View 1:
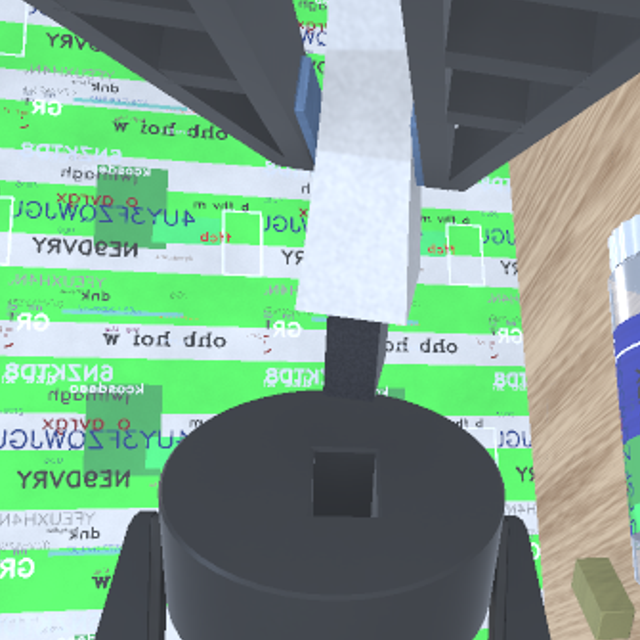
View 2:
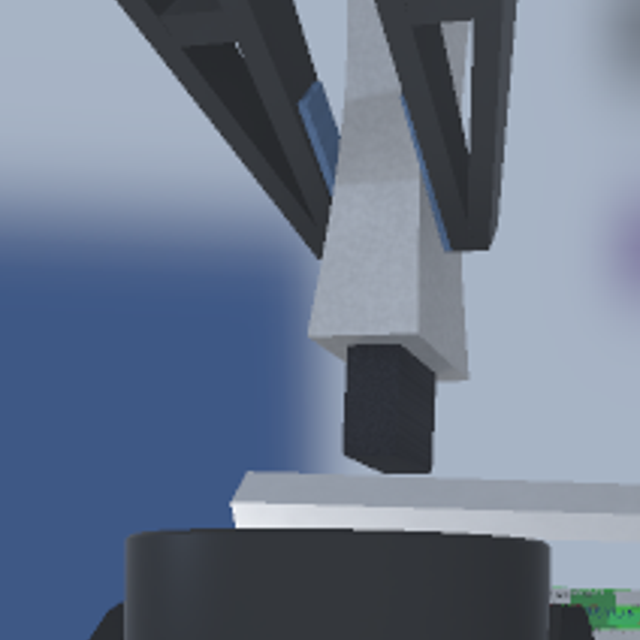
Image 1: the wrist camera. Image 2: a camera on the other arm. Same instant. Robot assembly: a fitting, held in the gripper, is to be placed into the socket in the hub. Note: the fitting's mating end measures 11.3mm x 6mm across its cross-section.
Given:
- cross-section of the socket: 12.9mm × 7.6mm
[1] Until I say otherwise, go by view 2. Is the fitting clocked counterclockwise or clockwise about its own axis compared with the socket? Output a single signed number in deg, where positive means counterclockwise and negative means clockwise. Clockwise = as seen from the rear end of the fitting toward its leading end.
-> -8.9

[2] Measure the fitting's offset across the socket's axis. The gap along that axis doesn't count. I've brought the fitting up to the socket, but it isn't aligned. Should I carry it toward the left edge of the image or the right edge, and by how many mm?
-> The left edge, 3.1 mm

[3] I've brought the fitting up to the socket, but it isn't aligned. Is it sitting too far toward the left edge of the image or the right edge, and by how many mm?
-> The right edge, 3.1 mm

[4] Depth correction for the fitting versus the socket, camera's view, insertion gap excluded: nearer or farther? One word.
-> nearer

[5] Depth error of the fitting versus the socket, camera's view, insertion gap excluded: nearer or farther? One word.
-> farther

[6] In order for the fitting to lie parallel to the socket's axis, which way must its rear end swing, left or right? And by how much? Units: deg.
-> left, 2.0 deg

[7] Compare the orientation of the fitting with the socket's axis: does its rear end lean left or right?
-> right

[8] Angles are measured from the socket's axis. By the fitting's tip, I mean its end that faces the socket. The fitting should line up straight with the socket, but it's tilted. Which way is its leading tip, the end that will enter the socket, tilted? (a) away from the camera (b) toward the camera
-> b

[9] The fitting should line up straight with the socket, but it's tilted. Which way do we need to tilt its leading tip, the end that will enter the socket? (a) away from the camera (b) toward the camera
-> a
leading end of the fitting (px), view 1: (355, 378)
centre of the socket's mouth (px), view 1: (344, 480)
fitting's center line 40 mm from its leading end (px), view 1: (380, 39)
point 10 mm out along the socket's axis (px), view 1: (348, 411)
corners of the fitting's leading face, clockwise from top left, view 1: (339, 355), (383, 361), (372, 402), (324, 395)
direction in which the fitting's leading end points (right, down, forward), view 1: [-0.16, 0.85, 0.50]
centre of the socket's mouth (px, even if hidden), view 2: (358, 541)
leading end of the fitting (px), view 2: (389, 465)
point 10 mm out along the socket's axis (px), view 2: (359, 444)
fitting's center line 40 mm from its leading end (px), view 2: (405, 125)
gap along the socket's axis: 9.1 mm
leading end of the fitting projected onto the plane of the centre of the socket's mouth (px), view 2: (388, 545)
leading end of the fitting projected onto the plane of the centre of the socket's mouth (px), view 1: (352, 438)

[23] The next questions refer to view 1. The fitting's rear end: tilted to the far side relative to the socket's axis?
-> yes

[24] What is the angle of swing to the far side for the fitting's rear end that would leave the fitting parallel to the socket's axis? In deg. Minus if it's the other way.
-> -3.3
